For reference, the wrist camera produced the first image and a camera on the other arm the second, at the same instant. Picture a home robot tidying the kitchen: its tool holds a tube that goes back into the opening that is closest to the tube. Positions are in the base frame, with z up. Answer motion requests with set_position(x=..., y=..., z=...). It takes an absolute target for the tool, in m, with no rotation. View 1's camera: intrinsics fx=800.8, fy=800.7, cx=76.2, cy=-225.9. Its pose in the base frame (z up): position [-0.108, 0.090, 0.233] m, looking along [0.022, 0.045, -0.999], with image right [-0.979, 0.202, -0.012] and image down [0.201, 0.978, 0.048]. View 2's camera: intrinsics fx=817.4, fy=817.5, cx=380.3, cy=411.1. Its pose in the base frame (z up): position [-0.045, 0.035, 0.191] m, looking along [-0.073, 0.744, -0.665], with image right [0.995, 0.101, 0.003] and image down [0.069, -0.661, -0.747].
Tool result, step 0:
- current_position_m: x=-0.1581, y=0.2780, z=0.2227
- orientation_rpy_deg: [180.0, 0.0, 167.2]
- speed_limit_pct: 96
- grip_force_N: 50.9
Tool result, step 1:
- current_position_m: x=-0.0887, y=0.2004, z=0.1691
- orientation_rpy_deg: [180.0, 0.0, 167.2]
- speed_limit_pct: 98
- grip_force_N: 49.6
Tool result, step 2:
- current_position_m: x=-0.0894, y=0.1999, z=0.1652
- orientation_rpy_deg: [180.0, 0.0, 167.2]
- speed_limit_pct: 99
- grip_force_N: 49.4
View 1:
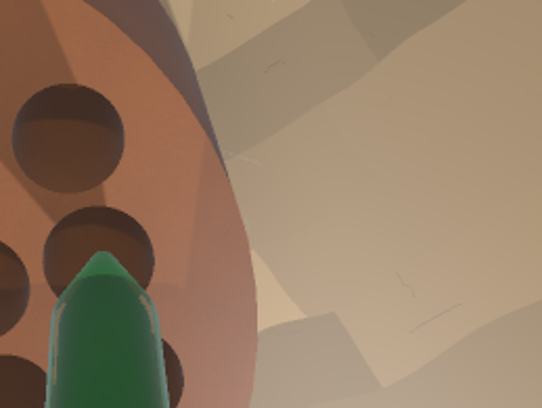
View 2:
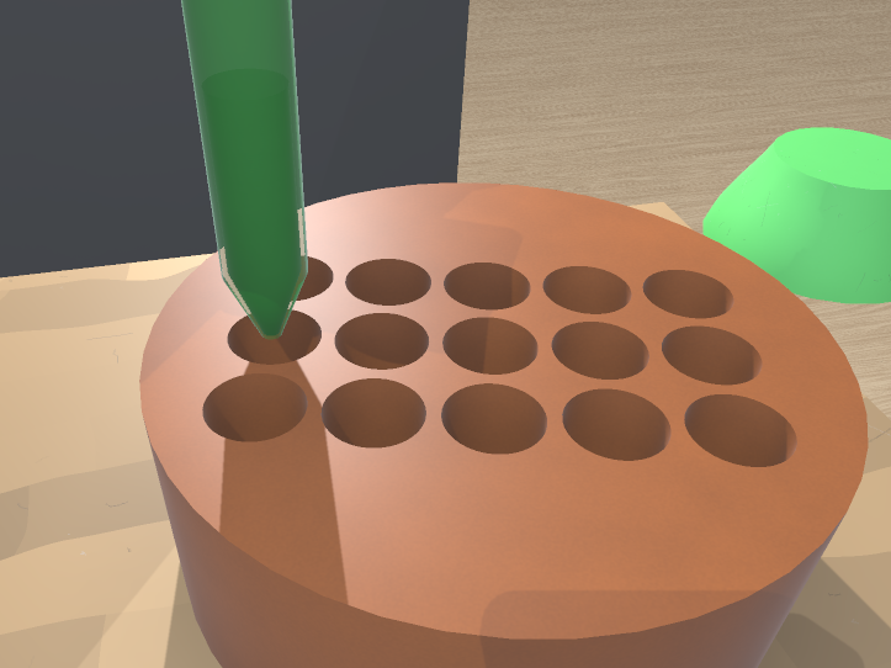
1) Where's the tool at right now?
x=-0.0894, y=0.1999, z=0.1652
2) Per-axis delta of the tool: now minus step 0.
x=0.0687, y=-0.0781, z=-0.0575
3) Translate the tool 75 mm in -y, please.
set_position(x=-0.0894, y=0.1249, z=0.1652)
